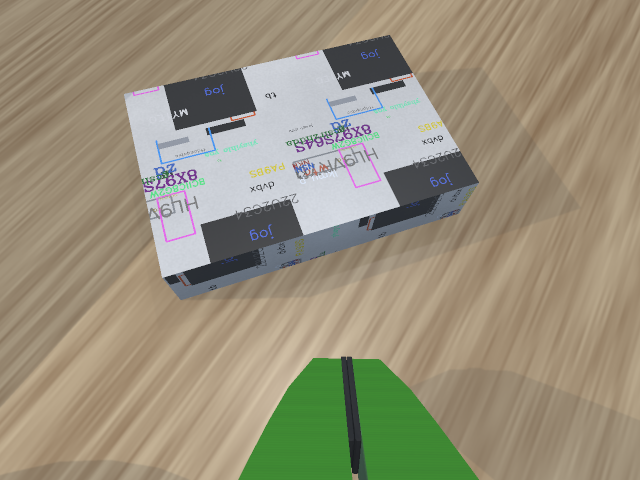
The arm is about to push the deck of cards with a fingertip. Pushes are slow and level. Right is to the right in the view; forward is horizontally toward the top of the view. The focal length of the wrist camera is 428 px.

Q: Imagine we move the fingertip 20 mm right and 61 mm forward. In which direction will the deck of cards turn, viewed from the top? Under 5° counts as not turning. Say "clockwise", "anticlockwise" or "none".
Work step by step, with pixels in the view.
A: The push goes from (345, 371) to (402, 176).
In the view, it goes mostly up.
The center of mass is at (295, 155). Projected to the push's height, it's at (294, 146).
The push's line passes right of the center of mass.
Pushing up, right of the center of mass, turns it counterclockwise.
Answer: anticlockwise
